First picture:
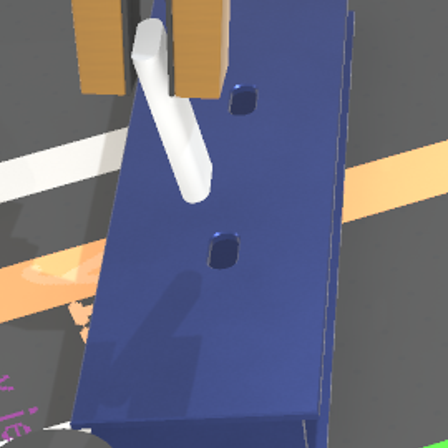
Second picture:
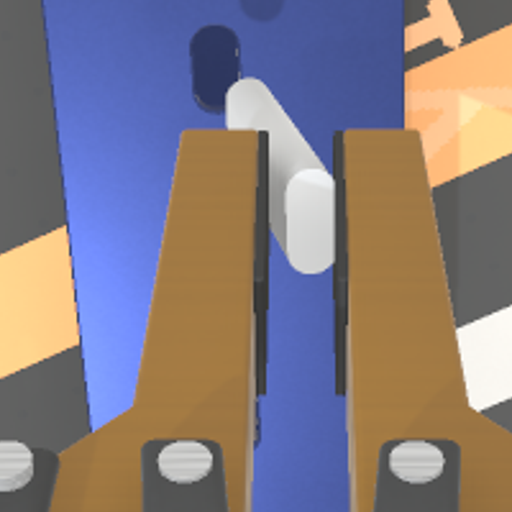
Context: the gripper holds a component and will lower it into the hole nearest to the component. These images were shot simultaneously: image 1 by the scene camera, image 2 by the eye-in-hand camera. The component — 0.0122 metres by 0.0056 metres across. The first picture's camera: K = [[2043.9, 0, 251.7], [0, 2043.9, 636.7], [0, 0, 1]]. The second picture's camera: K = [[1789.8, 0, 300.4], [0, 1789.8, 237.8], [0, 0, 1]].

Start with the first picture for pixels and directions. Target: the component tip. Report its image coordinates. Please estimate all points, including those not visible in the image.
(197, 181)
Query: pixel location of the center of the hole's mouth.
(223, 249)
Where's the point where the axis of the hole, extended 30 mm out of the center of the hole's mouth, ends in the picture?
(205, 124)
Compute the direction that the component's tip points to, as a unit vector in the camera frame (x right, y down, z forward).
[0.25, 0.57, 0.78]
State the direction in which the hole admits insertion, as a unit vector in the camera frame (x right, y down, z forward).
[0.11, 0.69, 0.72]
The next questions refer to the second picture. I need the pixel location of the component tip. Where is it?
(249, 124)
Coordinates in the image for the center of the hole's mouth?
(216, 69)
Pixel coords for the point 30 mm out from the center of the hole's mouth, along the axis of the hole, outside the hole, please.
(229, 173)
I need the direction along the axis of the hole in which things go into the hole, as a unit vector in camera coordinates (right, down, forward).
[-0.09, -0.49, 0.86]
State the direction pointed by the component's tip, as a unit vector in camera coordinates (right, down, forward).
[-0.21, -0.35, 0.91]
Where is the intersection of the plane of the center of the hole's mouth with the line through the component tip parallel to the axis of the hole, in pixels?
(240, 70)
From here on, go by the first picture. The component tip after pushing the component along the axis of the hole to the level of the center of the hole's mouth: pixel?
(208, 249)
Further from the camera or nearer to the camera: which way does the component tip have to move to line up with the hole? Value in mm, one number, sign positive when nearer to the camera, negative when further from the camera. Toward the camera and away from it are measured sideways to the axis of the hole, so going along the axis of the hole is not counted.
1
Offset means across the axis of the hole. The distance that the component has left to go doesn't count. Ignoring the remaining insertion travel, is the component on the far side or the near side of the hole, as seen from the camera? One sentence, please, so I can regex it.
It is on the far side.
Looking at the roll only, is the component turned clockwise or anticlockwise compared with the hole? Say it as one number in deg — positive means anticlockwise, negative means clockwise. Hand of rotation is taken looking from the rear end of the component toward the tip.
-2
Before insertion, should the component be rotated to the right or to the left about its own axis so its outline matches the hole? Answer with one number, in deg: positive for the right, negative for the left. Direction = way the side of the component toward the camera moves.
2
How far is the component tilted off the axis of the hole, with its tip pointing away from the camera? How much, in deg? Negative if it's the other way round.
7
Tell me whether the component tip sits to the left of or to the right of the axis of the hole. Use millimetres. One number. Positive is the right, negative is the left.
-3
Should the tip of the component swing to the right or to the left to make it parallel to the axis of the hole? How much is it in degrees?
9 degrees left
